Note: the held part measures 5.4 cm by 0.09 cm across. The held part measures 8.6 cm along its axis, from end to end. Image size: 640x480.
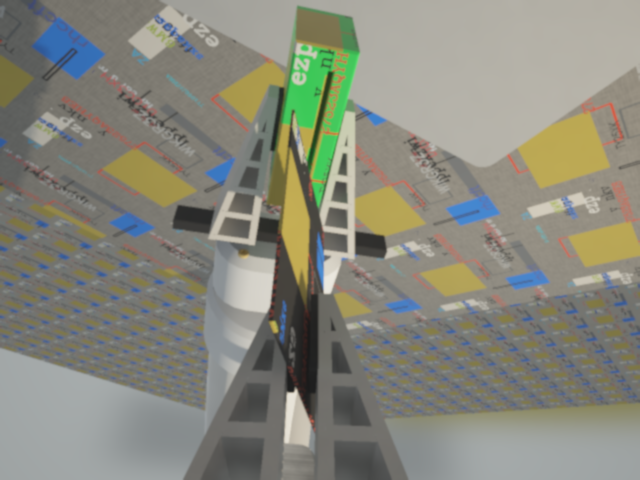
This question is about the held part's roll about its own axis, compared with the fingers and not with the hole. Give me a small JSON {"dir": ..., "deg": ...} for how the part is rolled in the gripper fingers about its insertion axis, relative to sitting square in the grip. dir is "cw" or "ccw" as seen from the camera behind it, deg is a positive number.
{"dir": "ccw", "deg": 13}
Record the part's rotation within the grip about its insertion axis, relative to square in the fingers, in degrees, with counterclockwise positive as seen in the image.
+13°
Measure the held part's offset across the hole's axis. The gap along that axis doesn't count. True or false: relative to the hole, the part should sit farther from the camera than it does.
False
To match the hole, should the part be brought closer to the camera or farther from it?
Closer
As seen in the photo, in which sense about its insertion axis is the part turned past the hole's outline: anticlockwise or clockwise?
anticlockwise
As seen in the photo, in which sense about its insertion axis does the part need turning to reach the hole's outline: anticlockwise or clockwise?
clockwise
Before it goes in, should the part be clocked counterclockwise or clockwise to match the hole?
clockwise
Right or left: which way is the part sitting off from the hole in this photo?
left
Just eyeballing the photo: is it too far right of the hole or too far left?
It's too far left.
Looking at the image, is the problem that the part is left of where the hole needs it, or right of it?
It's left of it.
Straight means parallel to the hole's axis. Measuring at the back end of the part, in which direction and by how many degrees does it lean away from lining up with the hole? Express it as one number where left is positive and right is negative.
+2°
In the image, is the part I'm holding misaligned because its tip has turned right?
Yes
